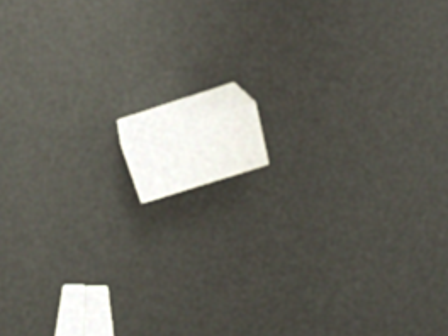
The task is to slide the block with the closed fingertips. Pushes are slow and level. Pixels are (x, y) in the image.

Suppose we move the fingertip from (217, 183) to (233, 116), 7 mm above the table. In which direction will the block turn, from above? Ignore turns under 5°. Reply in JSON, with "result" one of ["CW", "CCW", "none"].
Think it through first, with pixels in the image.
In the image, it goes mostly up.
The center of mass is at (189, 141). Projected to the push's height, it's at (184, 132).
The push's line passes right of the center of mass.
Pushing up, right of the center of mass, turns it counterclockwise.
Answer: {"result": "CCW"}
